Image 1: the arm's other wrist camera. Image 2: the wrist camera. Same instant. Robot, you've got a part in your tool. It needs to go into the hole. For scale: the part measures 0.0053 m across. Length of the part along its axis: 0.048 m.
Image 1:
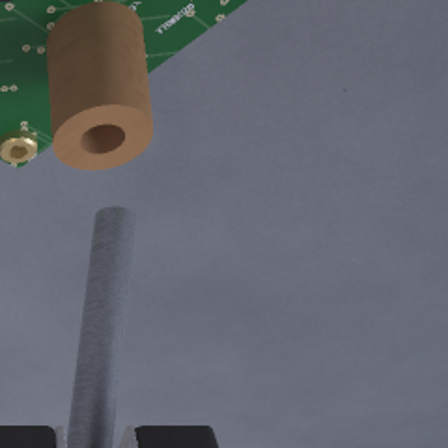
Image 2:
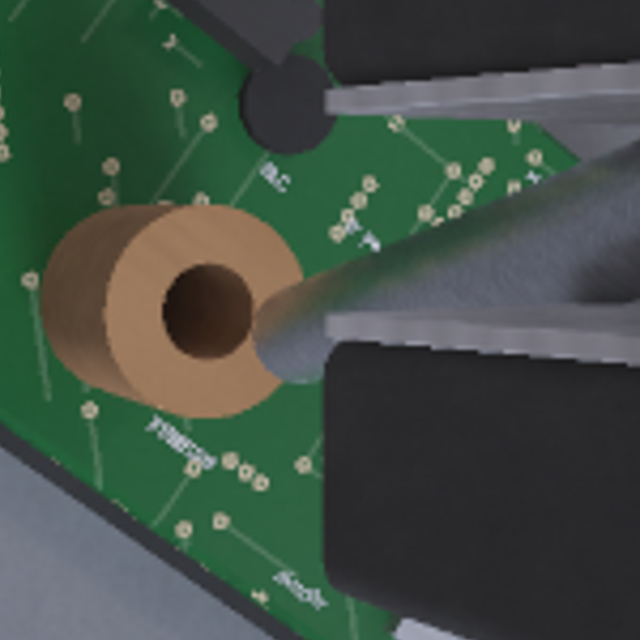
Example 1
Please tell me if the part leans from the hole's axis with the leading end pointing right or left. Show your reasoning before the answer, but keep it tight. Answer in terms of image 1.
Leading end at [116, 218]
20 mm back along its center line: [98, 366]
If it were straight, that would be at [128, 365]
The difference has a component of 30.4 px left
At about 8.69 px/mm, that's 30.4 / 8.69 = 3.5 mm
Its tail end leans asin(3.5 / 20) = 10° that way, so its leading end points right
Answer: Right
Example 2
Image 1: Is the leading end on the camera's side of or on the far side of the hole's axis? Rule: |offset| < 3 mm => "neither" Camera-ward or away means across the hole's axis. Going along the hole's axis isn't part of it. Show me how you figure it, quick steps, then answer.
Image 1: leading end at [116, 218], hole at [102, 139]
Image 2: leading end at [298, 335], hole at [208, 311]
Let g be the gap along the axis, d the offset away from image 1's camera, and s the offset to the right in image 1
s ≈ 0.9 mm
In image 1 it looks 9.5 mm out along the axis: 0.8 g + 0.61 d = 9.5
In image 2 it looks 5.0 mm out along the axis: 0.33 g - 0.86 d + 0.4 s = 5.0
Solving: g = 12.4 mm, d = -0.6 mm
Answer: neither
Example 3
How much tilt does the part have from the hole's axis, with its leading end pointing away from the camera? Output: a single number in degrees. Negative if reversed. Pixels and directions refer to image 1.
-1
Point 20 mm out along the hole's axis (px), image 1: [113, 275]
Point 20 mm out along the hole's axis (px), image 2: [337, 331]
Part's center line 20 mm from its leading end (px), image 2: [440, 287]
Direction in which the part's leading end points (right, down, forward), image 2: [-0.27, 0.17, 0.95]
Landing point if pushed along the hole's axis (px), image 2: [222, 322]
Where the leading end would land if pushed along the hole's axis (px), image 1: [108, 134]
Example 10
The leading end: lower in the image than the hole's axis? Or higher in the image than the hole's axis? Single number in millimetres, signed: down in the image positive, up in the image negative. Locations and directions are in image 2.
0.5
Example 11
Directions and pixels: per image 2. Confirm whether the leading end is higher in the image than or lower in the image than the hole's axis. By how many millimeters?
0.5 mm lower
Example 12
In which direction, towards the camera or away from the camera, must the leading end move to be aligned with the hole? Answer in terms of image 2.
Towards
